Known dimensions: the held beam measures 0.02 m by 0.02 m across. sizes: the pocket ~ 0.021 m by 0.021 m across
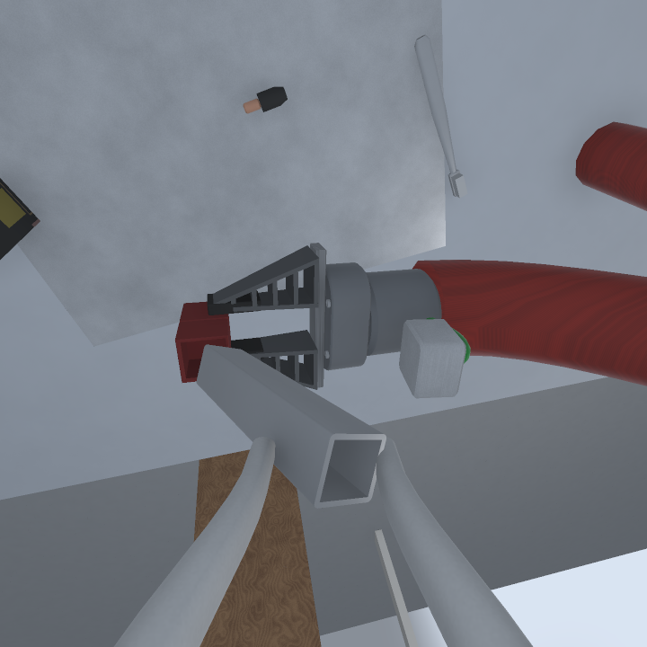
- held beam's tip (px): (220, 366)
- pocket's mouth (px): (204, 359)
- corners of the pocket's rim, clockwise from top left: (180, 343), (223, 339), (227, 375), (185, 379)
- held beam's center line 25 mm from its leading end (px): (238, 381)
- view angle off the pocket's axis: 30.5°
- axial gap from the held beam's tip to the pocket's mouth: 8.5 mm
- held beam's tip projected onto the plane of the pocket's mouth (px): (220, 357)
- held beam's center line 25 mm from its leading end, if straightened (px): (219, 396)

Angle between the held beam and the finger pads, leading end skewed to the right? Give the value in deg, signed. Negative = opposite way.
-33.0

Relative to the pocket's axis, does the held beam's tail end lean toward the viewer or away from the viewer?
toward

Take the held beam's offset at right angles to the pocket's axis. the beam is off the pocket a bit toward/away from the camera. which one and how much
toward, 1.4 mm

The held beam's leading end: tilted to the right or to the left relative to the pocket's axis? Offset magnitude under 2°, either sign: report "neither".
left

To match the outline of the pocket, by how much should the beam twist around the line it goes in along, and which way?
Anticlockwise, 20.7°.

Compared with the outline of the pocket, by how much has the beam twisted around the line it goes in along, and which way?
Clockwise, 20.7°.

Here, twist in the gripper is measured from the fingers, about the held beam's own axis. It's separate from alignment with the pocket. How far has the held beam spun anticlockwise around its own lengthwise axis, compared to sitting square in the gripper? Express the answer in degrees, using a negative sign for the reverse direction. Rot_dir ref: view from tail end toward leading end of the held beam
-16.0
